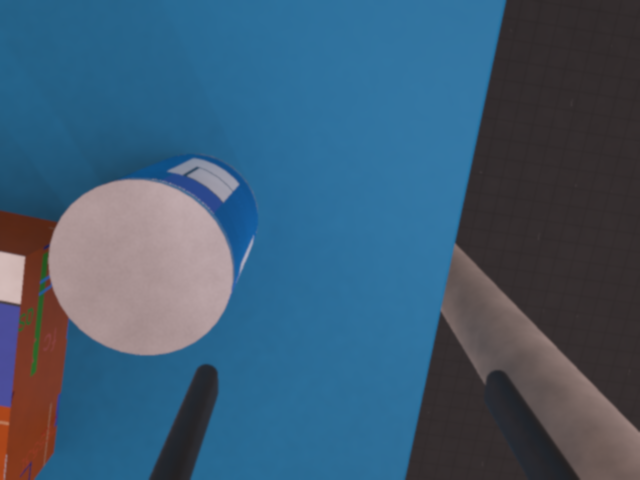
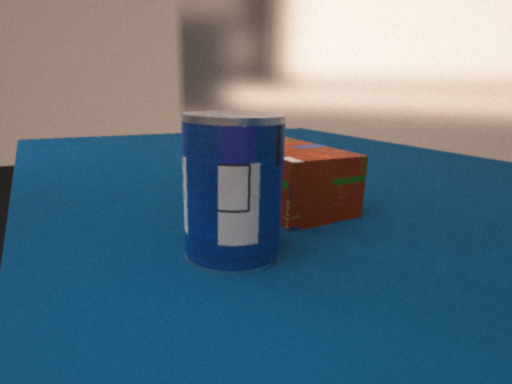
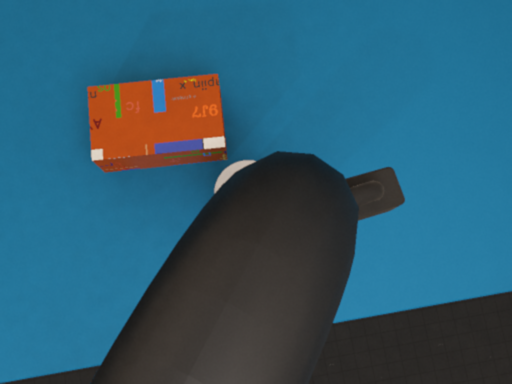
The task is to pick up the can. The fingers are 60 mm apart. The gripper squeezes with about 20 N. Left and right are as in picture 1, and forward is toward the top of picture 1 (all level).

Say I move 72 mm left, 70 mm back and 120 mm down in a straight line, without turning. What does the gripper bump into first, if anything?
Nothing
